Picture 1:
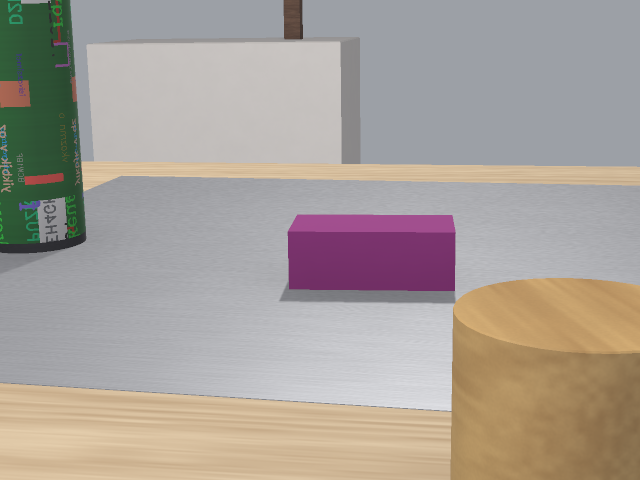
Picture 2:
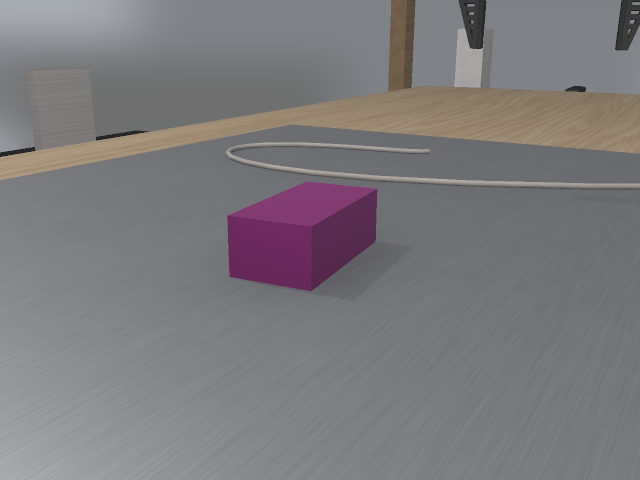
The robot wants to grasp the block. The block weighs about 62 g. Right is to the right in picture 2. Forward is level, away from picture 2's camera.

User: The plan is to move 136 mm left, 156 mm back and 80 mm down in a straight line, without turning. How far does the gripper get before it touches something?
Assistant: About 171 mm
